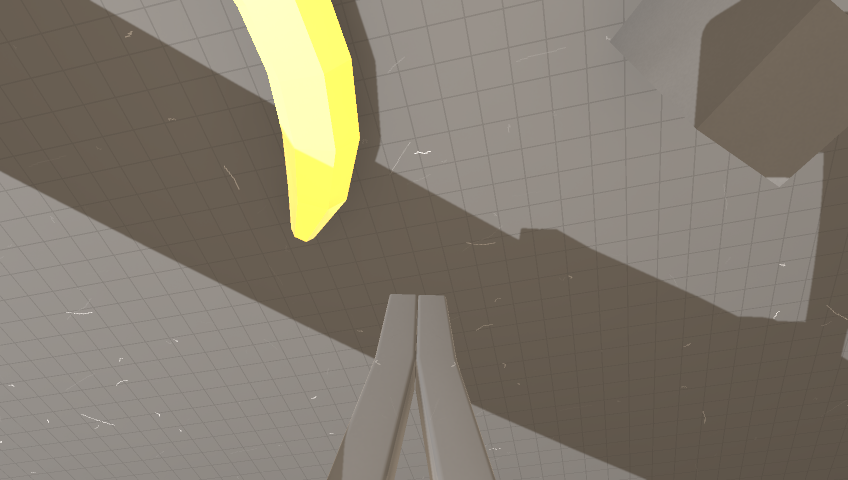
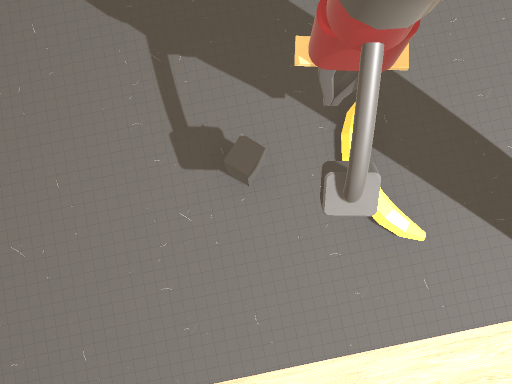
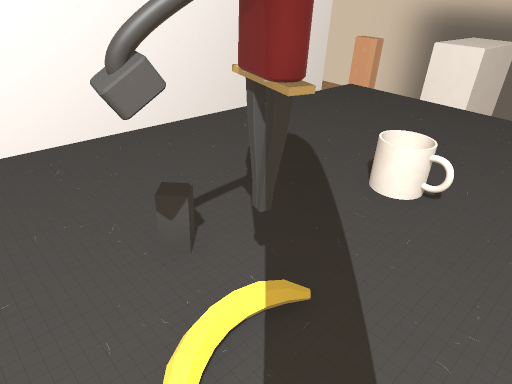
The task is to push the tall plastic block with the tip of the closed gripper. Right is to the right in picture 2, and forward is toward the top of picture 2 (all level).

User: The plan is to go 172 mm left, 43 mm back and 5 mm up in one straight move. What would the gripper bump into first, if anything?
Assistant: Nothing
